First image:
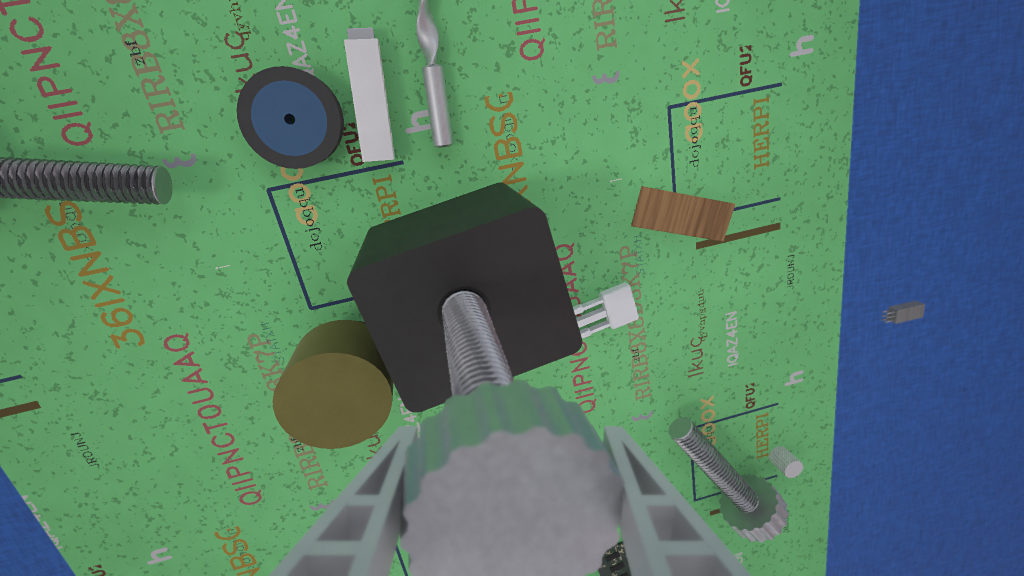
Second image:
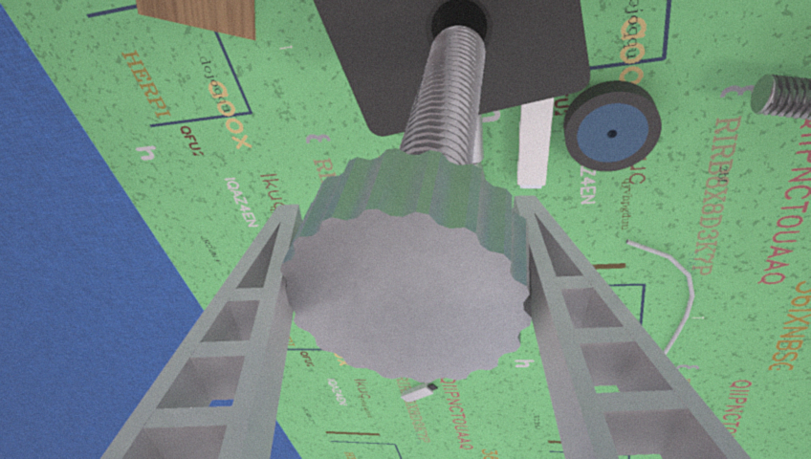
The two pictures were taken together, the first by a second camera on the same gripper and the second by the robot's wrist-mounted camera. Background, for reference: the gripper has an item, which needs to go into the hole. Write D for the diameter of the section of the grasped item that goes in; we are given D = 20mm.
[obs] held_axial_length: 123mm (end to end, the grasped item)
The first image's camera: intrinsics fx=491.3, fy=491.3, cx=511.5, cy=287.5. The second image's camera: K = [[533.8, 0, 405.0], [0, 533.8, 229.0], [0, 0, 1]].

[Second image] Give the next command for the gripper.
Shift the item 1.7 mm left and 4.1 mm closer to the camera. Then slide it straight in.
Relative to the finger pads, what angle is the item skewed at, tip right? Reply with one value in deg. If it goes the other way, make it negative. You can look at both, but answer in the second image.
10.5
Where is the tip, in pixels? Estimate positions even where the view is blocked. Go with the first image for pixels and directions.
[464, 311]
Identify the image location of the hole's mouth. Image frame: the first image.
[464, 312]
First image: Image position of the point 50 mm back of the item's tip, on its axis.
[477, 363]
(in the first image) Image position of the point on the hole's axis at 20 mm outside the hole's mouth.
[468, 329]
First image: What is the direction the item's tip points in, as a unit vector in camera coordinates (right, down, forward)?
[-0.18, -0.32, 0.93]
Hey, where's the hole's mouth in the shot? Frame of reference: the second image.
[458, 29]
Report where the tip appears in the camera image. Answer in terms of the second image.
[458, 51]
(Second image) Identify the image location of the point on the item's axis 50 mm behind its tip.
[443, 119]
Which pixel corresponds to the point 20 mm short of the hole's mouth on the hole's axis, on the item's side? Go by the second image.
[453, 50]
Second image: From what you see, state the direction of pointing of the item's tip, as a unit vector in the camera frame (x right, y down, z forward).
[0.16, -0.64, 0.75]
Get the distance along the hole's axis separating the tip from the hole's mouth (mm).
10.0 mm
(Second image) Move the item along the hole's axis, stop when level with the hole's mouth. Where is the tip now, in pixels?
[460, 41]
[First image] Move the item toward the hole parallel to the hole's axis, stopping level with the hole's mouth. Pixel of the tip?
[462, 303]
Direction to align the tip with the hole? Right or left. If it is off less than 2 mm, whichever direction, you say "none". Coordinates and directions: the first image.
none
